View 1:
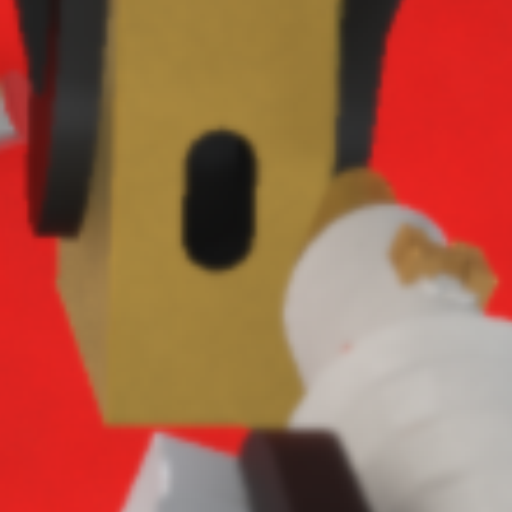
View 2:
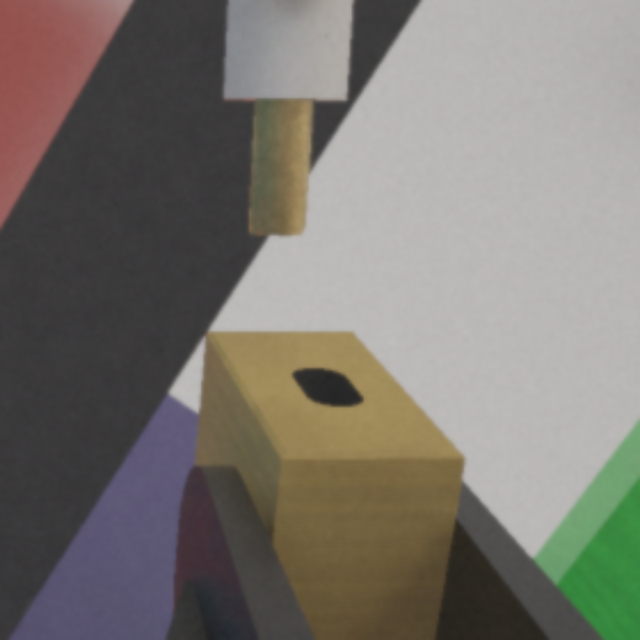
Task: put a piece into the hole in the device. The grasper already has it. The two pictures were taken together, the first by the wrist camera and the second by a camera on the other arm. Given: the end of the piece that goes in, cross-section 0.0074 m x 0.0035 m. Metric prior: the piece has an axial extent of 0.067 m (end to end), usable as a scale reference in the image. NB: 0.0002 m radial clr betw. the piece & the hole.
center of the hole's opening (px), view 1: (219, 201)
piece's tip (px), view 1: (342, 232)
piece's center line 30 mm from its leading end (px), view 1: (453, 496)
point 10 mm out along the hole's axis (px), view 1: (243, 235)
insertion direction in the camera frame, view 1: [-0.05, -0.23, 0.97]
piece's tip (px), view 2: (277, 232)
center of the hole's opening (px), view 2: (327, 386)
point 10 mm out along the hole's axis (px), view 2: (343, 248)
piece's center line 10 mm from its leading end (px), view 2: (285, 76)
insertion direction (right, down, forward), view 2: [-0.03, 0.91, 0.41]
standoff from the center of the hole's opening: 11.2 mm
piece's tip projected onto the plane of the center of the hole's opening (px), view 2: (261, 389)
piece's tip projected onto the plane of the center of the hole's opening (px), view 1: (308, 194)

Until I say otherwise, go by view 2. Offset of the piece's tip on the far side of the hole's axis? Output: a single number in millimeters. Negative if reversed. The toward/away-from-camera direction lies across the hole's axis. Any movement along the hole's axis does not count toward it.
-1.8

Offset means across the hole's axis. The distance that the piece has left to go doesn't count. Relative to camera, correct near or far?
Far

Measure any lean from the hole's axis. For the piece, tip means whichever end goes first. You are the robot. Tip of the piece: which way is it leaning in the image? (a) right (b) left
a

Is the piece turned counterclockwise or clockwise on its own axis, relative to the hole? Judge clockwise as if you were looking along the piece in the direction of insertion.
clockwise

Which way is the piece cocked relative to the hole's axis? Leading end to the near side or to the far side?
near side

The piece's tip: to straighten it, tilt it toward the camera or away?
Away, by 10°.

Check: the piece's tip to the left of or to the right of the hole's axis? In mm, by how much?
left, 4.5 mm

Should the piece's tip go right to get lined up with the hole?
yes
